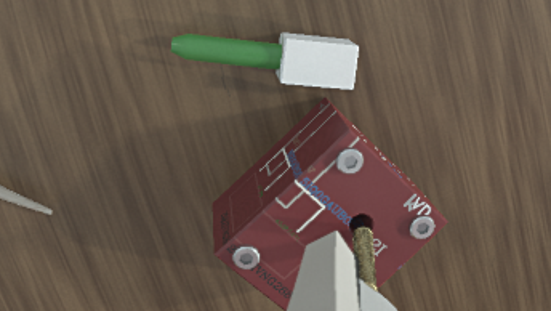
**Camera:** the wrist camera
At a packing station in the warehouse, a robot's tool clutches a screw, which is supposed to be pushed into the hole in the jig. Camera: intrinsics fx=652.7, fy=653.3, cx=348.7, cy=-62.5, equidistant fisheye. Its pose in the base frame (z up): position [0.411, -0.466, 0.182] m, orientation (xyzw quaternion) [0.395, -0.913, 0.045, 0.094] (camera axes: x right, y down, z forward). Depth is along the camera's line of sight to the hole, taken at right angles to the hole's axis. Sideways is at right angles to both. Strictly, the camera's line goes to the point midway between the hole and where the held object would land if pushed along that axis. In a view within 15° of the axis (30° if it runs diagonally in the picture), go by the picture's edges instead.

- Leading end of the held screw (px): [362, 235]
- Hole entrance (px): [360, 225]
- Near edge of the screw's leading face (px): [358, 227]
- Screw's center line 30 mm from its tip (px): [365, 296]
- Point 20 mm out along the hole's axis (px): [381, 261]
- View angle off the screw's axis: 26°
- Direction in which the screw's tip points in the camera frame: [0.00, 0.00, 1.00]
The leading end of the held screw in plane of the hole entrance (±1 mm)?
Yes
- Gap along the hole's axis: 0.6 mm
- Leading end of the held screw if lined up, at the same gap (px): [361, 226]
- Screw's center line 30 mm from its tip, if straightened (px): [395, 293]
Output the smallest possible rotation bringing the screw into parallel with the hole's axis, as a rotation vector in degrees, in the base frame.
[9, -8, 0]
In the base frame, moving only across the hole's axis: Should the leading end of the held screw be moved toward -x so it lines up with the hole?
No
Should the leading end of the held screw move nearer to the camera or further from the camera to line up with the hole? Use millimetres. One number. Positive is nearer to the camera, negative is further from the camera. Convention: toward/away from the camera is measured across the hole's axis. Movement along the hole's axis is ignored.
2.5
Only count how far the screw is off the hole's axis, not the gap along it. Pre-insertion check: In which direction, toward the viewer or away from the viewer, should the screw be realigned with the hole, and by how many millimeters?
Toward the viewer, 2.5 mm
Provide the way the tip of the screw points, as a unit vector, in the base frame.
[-0.14, -0.16, -0.98]
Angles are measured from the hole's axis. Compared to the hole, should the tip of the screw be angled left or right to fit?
Left.
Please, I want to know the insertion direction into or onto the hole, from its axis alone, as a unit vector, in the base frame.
[0.00, 0.00, -1.00]
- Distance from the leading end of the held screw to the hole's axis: 2.6 mm
